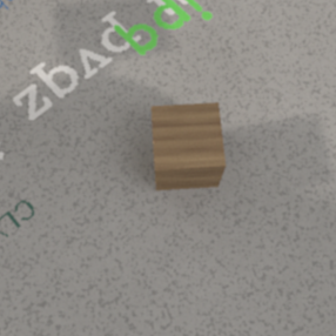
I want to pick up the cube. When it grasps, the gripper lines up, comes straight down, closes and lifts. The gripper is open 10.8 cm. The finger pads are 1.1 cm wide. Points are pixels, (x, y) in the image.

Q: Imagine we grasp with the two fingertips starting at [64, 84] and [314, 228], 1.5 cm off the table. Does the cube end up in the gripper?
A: Yes
